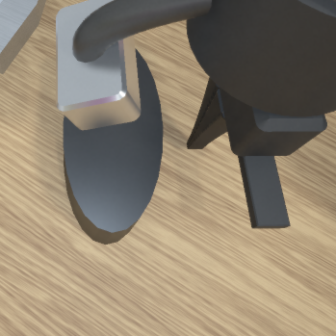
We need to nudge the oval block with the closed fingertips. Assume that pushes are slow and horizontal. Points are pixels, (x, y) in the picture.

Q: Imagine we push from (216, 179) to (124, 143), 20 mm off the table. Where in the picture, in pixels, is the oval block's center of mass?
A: (109, 137)

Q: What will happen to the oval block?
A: It slides along with almost no turn.
